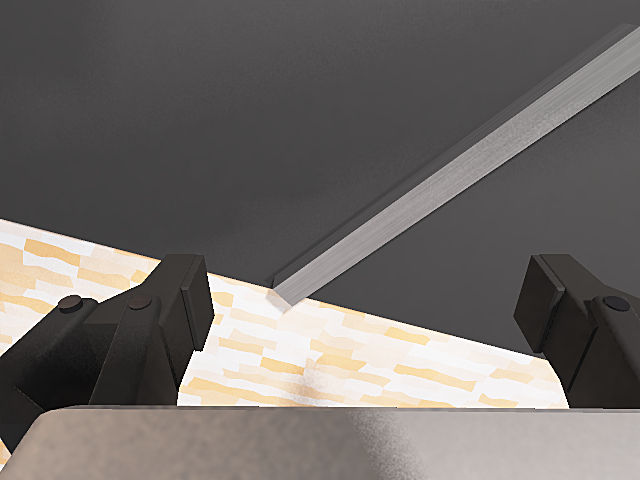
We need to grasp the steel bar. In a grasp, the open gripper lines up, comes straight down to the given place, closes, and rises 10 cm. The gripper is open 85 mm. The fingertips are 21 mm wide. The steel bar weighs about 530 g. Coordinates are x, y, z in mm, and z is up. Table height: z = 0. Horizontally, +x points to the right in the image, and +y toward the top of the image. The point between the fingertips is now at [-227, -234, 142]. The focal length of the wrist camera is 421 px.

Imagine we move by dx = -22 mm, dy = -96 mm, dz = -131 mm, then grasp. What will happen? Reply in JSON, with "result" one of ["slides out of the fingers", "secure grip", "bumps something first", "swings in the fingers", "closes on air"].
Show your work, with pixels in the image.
Open fingertips: [244, 280] and [373, 280]
Their height above the table: 11 mm
Way in: clear.
The fingers overlap it by 4 mm from their tips.
Width at the pads: 46 mm
Once gripped, the pads press on it about 10° from head-on.
Weight: about 530 g
Center of mass: [430, 187], 99 mm horizontally from the middle of where it's gripped
That's more twist than the pads can resist.
Answer: {"result": "swings in the fingers"}

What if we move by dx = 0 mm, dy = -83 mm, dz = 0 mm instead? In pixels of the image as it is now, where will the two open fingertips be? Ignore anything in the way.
[239, 461] and [466, 463]

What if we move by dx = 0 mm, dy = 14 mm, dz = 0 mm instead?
[202, 243] and [534, 243]

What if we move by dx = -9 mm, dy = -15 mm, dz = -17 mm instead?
[202, 289] and [461, 289]

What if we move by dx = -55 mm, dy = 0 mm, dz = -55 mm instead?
[102, 197] and [320, 197]

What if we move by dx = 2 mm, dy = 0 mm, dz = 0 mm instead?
[217, 285] and [528, 286]
